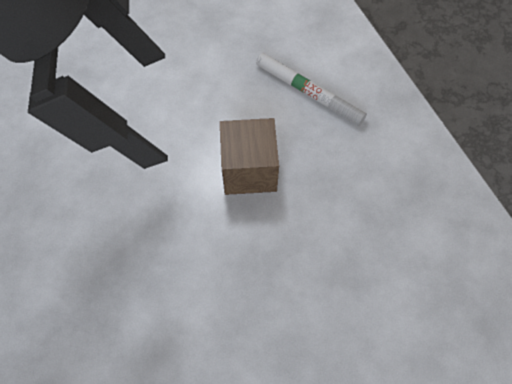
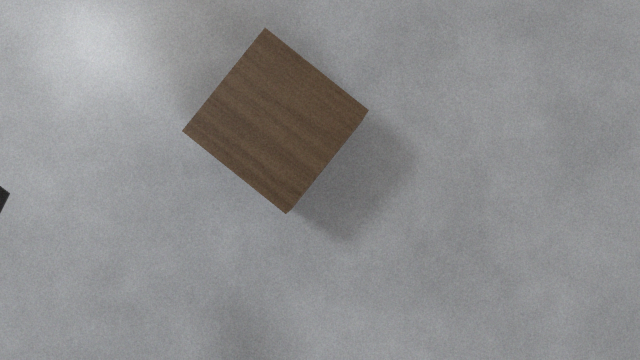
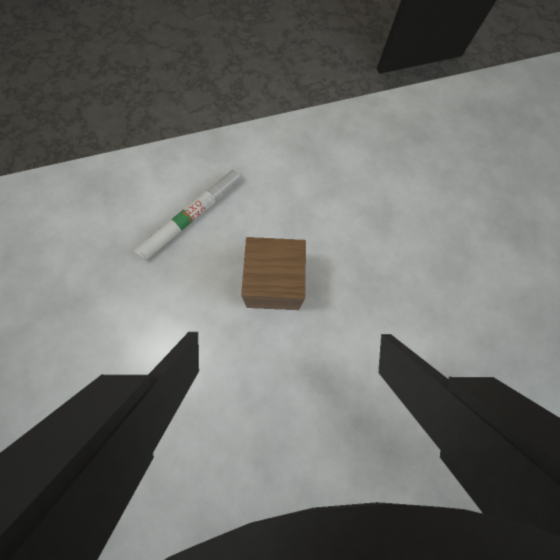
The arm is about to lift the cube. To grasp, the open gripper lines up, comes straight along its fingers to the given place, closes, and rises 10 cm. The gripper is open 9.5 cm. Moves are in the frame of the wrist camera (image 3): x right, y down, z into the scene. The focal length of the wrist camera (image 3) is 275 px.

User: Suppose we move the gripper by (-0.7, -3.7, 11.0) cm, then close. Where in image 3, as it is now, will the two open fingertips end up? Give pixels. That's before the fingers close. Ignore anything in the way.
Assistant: (226, 280) and (329, 282)

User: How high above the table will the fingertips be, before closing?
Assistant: 3.7 cm

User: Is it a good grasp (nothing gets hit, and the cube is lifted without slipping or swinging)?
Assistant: Yes
